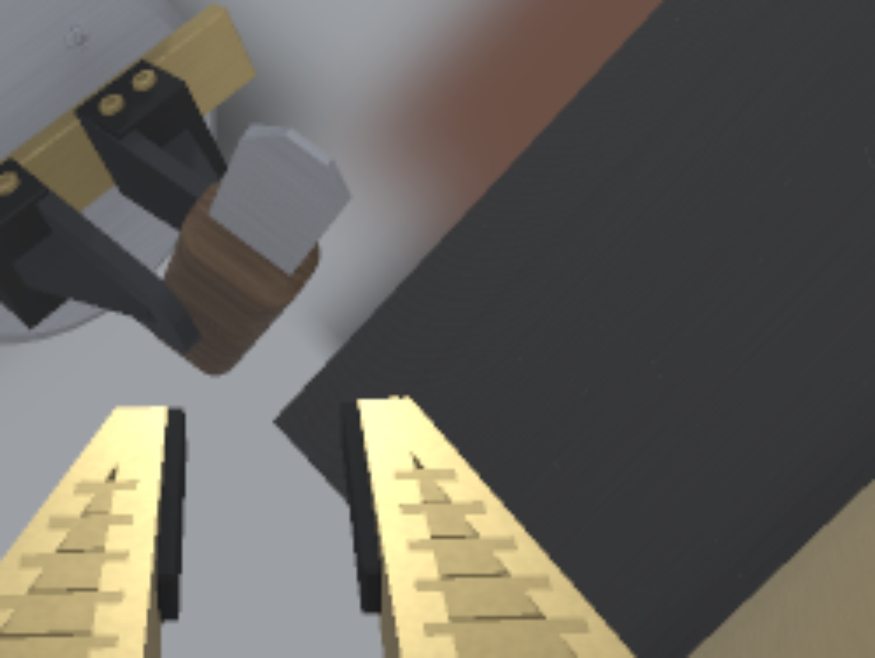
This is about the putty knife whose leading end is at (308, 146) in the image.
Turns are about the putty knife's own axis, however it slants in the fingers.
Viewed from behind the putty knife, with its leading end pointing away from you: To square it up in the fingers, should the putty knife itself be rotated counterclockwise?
yes
